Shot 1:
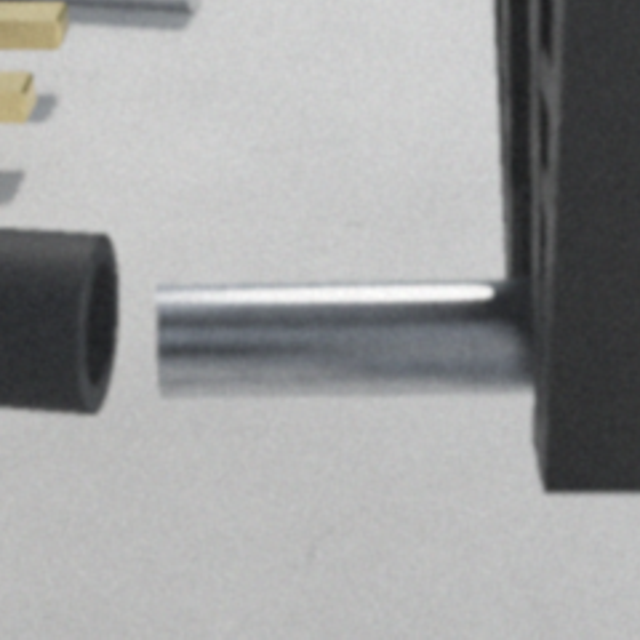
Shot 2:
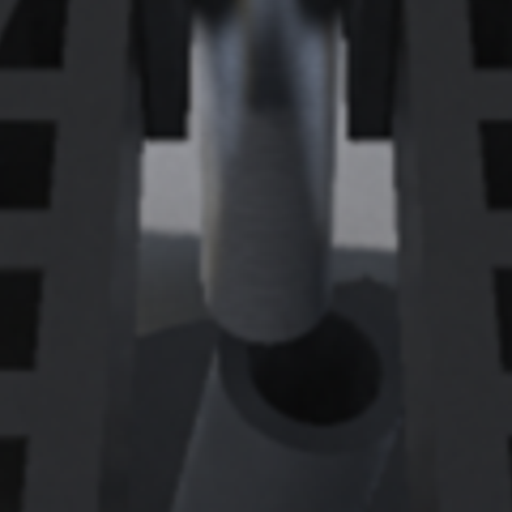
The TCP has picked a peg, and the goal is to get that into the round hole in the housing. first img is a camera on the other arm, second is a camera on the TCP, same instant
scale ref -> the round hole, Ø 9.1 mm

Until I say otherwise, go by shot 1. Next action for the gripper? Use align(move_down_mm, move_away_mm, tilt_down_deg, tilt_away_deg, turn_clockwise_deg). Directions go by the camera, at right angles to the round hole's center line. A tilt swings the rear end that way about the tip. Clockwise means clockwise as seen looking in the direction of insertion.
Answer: align(-1.0, -4.9, 5, -8, 0)
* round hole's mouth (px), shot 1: (100, 324)
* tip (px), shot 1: (159, 341)
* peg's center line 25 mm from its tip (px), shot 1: (506, 336)
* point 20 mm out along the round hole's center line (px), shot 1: (382, 343)
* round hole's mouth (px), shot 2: (315, 365)
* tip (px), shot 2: (267, 287)
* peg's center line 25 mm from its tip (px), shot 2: (267, 33)
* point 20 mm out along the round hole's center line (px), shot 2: (376, 180)
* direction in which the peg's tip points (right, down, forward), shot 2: [0.00, 0.70, 0.71]
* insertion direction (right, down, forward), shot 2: [-0.16, 0.69, 0.71]
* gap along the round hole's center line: 3.4 mm
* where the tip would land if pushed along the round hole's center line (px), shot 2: (259, 316)
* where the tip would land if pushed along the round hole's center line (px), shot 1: (113, 338)

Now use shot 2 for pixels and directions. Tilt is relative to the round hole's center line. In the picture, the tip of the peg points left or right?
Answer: right

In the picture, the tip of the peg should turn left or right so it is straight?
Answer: left

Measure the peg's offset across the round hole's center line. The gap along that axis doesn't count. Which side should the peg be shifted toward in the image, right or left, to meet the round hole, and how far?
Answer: Right, 4.4 mm
